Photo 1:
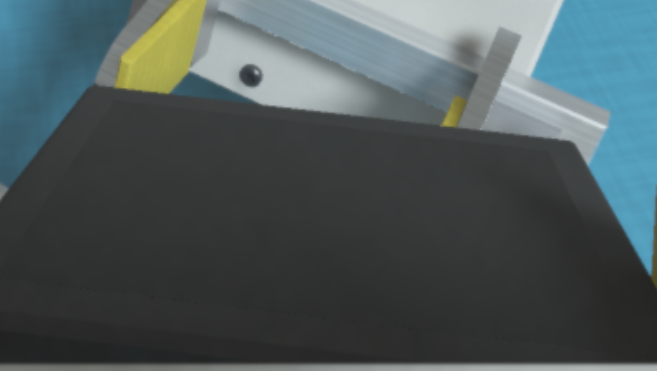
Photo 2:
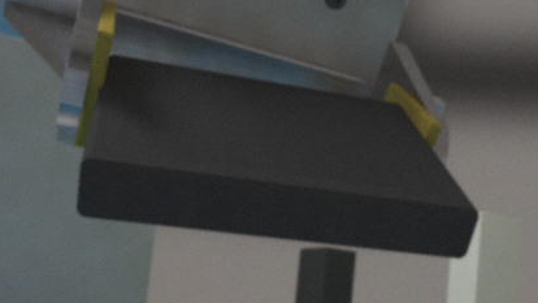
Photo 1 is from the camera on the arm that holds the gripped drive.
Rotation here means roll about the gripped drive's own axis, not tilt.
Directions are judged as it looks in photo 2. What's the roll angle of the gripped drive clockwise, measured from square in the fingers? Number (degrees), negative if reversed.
-6
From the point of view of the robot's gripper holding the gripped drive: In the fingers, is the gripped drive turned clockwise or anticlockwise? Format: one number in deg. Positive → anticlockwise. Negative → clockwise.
-6
